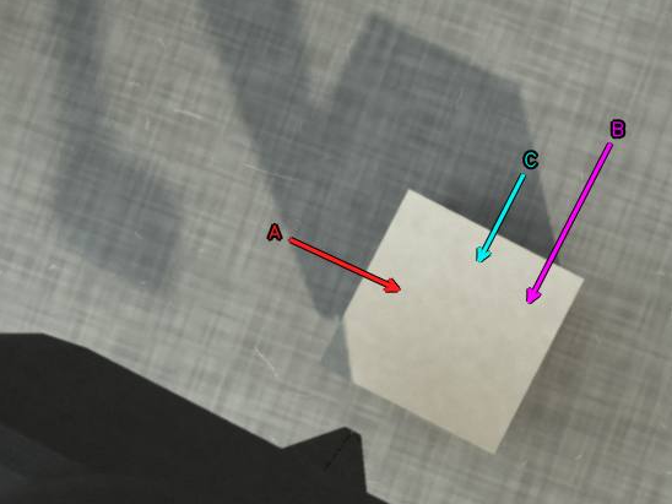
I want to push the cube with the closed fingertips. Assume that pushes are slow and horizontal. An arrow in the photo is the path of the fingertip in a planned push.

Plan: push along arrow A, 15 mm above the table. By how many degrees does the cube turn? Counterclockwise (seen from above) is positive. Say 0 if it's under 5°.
0
